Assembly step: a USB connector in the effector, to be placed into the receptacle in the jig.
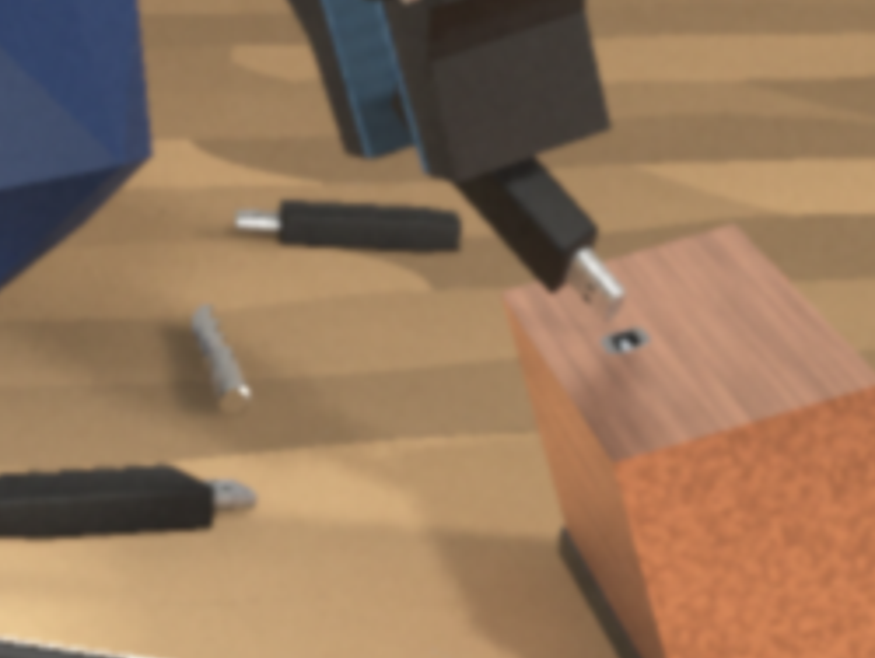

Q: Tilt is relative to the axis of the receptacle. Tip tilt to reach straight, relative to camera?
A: 24° away from the camera.

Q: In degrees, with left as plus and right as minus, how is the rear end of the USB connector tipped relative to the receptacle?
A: +26°
